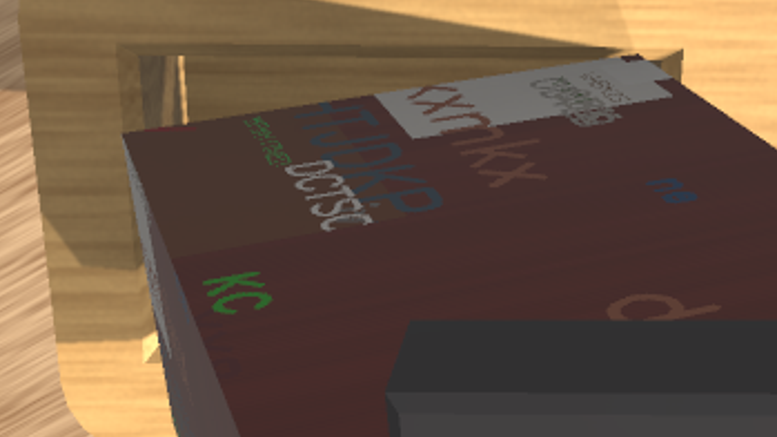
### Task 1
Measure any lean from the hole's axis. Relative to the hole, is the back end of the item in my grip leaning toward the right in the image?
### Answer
Yes
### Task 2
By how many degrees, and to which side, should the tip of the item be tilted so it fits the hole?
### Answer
14° to the right
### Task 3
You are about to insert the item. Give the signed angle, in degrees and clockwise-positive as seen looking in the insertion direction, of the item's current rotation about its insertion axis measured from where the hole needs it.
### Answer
-5°
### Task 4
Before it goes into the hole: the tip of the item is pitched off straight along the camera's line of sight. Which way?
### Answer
Away from the lens
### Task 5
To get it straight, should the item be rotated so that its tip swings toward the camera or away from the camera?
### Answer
Toward the camera
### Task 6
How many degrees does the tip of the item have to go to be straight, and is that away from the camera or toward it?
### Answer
2°, toward the camera
